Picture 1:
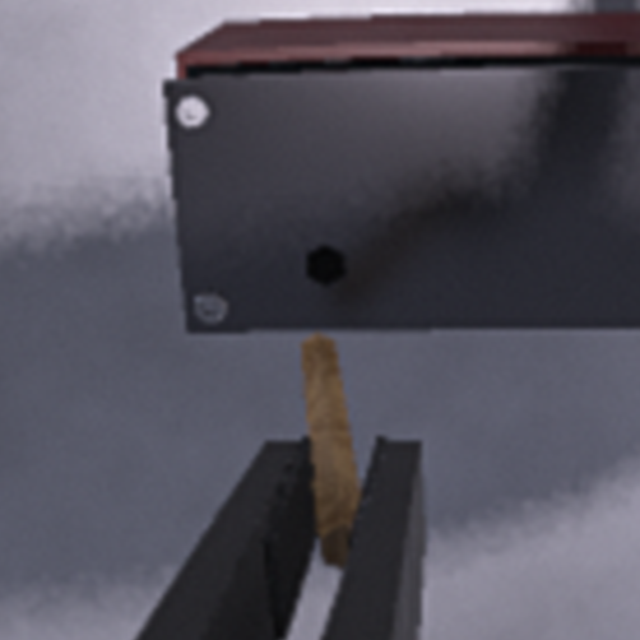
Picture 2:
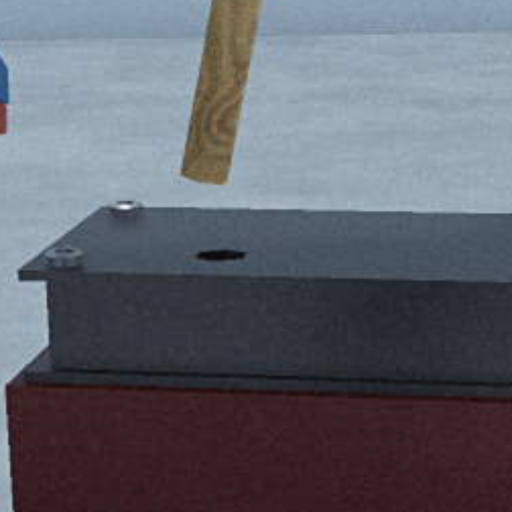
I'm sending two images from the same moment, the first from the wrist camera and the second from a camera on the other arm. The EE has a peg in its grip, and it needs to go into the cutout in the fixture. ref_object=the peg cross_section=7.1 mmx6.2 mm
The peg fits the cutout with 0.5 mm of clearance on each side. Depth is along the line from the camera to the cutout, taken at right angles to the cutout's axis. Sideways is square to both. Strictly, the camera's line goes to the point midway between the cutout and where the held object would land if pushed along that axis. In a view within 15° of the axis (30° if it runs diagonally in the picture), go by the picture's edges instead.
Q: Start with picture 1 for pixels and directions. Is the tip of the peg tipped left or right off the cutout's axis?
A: Left

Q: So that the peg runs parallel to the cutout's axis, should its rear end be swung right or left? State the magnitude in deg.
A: Left, 10°

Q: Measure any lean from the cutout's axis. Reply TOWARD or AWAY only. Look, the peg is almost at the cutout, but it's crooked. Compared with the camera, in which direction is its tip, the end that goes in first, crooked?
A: AWAY

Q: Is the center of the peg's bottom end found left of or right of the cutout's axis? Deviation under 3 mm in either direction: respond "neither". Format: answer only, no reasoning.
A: Right

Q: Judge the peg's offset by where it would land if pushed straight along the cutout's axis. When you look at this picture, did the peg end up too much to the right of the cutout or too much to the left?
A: right

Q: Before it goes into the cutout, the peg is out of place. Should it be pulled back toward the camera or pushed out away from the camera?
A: Pulled back

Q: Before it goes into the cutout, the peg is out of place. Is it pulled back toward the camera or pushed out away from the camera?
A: Pushed out
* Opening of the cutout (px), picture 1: (326, 266)
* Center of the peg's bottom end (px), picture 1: (318, 351)
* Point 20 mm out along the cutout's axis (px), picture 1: (306, 304)
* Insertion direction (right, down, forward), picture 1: [0.00, -0.46, 0.89]
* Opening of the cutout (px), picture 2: (220, 255)
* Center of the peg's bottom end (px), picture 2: (203, 178)
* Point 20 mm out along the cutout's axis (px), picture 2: (216, 120)
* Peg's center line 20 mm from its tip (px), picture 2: (230, 37)
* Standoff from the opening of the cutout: 13.6 mm
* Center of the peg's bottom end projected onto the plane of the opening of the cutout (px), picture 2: (206, 272)
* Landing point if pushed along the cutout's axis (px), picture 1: (330, 323)

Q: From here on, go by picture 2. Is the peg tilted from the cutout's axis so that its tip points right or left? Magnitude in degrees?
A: Left, 12°

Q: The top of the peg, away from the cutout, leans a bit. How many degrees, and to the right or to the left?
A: 12° to the right
